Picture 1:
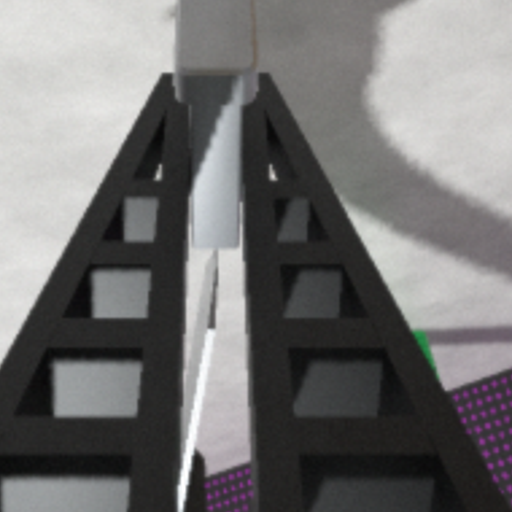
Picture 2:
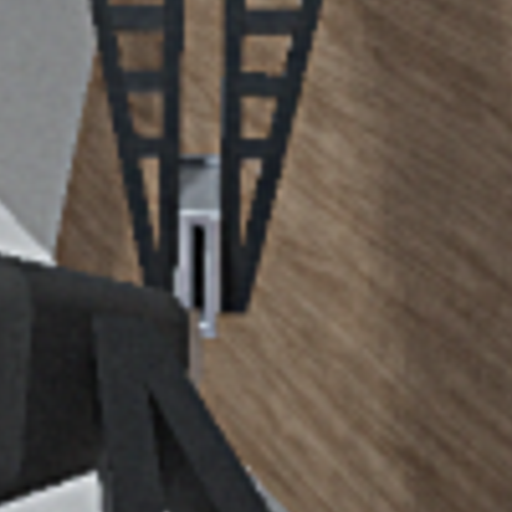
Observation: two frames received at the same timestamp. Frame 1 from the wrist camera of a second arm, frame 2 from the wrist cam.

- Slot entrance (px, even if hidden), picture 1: [215, 187]
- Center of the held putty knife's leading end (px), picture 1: [216, 258]
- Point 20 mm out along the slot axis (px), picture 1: [215, 263]
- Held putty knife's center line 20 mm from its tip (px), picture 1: [200, 350]
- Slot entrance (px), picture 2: [198, 275]
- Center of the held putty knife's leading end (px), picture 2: [200, 364]
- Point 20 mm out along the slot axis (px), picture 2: [199, 315]
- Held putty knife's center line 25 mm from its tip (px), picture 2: [173, 365]
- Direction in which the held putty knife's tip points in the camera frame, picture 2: [0.28, 0.20, 0.94]
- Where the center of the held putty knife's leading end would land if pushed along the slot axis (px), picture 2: [199, 306]
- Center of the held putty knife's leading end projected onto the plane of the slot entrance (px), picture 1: [216, 159]
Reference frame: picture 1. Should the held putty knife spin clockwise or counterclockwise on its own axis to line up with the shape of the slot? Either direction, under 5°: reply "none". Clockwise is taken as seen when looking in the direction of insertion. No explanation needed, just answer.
none
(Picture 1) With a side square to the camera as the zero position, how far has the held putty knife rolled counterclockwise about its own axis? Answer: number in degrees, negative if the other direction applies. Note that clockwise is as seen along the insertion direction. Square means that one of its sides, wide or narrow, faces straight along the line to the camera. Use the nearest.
-9
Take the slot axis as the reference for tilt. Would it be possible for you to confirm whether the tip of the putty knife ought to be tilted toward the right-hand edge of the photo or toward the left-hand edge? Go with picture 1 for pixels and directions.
It ought to be tilted toward the left-hand edge.
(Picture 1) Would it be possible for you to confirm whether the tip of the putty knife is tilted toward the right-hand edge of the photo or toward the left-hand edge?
It is tilted toward the right-hand edge.
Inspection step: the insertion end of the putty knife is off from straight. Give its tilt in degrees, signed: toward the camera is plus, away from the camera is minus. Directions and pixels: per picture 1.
-18°
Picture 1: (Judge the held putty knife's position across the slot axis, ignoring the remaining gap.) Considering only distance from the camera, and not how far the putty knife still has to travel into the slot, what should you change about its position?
Move it closer to the camera
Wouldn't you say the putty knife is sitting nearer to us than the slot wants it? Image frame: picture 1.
No
